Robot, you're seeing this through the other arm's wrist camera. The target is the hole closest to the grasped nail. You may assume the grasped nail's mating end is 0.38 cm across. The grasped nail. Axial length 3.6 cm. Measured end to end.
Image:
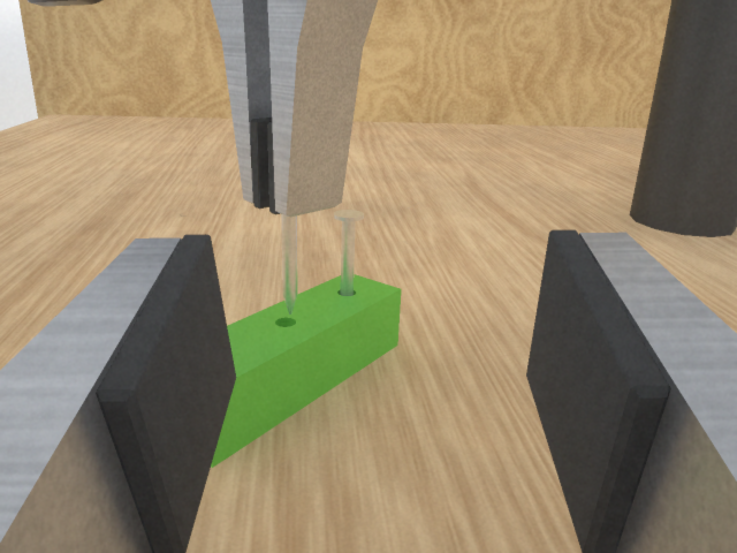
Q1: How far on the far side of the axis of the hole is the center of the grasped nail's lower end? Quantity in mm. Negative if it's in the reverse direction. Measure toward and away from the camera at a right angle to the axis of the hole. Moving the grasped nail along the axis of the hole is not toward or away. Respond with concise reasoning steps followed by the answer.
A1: Tip at (290, 314), hole at (285, 322)
Gap along the axis ≈ 1.9 mm
Pushed straight in, it lands at (290, 320)
Its miss has a component of 1.3 px to the far side
Scale that way ≈ 1.73 px/mm
Offset = 1.3 / 1.73 = 0.8 mm
So: 0.8
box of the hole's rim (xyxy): [275, 317, 296, 327]
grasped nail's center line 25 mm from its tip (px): (289, 220)
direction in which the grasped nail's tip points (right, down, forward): [-0.04, 0.93, 0.37]
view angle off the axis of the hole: 64°
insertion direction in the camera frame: [-0.04, 0.93, 0.37]
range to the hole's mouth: 15.6 cm
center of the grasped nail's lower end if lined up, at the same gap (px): (285, 315)
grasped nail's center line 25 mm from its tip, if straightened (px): (289, 220)
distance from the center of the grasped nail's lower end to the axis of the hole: 1.5 mm
